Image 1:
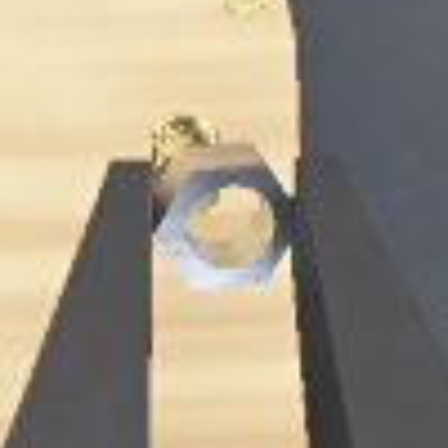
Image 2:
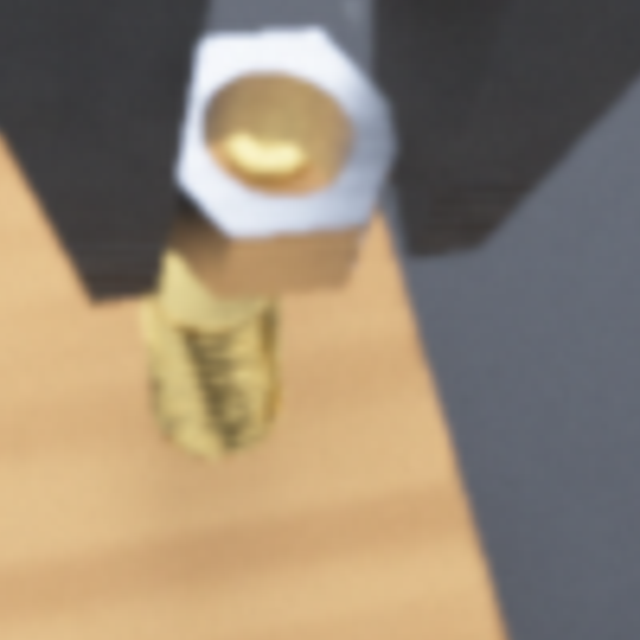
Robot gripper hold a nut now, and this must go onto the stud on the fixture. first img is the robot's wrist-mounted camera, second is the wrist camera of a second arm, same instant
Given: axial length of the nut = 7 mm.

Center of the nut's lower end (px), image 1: (216, 201)
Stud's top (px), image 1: (187, 182)
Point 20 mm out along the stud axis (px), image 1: (190, 252)
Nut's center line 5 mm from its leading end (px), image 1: (226, 220)
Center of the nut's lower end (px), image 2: (257, 202)
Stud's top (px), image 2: (210, 271)
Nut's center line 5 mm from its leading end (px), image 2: (271, 151)
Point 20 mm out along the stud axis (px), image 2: (201, 50)
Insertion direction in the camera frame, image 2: [0.00, 0.49, 0.87]
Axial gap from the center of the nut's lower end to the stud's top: 5.8 mm
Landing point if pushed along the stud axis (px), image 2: (259, 264)
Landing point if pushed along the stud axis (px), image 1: (214, 182)
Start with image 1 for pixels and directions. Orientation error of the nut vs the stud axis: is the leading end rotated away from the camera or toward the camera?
Toward
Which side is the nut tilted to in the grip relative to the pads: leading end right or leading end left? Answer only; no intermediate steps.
Left
